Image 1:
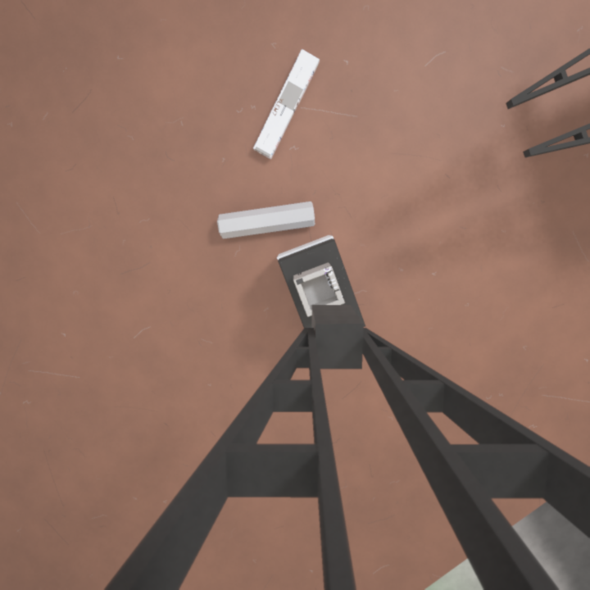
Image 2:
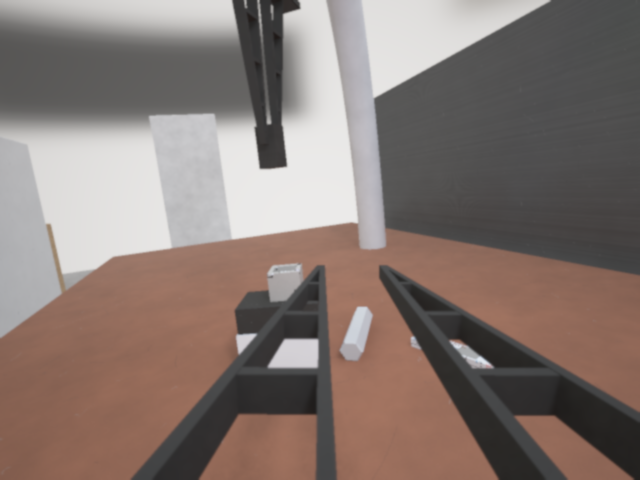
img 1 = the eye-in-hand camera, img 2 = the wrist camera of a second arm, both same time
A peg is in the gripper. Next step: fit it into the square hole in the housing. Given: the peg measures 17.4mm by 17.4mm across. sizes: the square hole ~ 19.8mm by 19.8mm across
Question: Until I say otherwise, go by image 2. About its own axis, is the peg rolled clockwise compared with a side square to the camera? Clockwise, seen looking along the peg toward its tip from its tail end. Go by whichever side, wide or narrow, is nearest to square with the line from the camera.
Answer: yes
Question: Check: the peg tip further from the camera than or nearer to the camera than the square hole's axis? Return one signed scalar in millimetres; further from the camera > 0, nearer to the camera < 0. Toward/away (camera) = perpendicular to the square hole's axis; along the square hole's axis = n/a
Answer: -0.1
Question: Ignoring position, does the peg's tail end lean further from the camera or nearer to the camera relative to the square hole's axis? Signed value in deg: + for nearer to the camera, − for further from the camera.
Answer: 0
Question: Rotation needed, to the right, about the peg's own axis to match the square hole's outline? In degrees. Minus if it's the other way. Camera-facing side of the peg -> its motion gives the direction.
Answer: 21
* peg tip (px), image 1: (330, 323)
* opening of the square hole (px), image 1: (319, 291)
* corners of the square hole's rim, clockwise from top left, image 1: (300, 283), (328, 273), (338, 300), (310, 310)
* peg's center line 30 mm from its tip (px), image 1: (337, 343)
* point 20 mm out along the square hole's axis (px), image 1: (321, 297)
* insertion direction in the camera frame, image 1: [0.00, -0.18, 0.98]
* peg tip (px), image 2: (273, 168)
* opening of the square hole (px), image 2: (284, 268)
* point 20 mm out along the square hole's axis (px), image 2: (282, 246)
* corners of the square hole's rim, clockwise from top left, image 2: (275, 266), (297, 264), (295, 270), (271, 272)
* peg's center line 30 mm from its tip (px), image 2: (269, 131)
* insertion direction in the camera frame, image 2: [0.10, 0.98, 0.16]
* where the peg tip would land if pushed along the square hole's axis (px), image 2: (285, 268)
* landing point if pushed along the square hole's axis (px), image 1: (319, 291)
